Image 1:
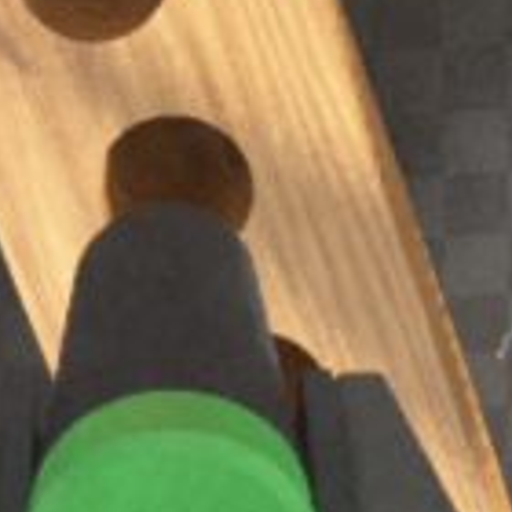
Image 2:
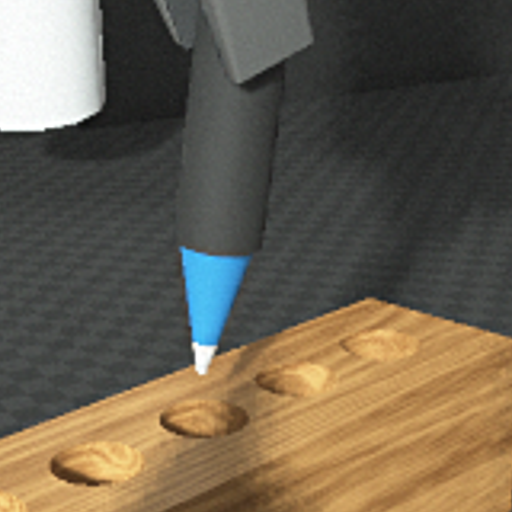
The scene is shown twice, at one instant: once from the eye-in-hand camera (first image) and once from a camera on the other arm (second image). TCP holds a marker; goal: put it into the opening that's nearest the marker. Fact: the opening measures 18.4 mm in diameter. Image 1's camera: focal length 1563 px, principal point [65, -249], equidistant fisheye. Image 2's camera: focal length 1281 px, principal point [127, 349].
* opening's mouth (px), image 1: [174, 190]
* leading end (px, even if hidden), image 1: [163, 219]
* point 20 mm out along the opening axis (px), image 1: [155, 249]
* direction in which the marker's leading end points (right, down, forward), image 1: [0.06, 0.06, 1.00]
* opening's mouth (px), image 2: [204, 418]
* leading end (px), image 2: [201, 372]
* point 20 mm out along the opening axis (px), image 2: [202, 326]
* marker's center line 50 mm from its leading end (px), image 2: [231, 130]
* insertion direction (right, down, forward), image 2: [0.04, 0.93, 0.37]
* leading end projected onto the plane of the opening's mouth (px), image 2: [202, 418]
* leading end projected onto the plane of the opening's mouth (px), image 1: [172, 191]

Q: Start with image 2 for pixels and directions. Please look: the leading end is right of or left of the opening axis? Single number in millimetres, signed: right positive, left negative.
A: 0

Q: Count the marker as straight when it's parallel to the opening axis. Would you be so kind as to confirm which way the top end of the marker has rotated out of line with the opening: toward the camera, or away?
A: Toward

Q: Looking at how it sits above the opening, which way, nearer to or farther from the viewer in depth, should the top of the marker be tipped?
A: Away from the viewer
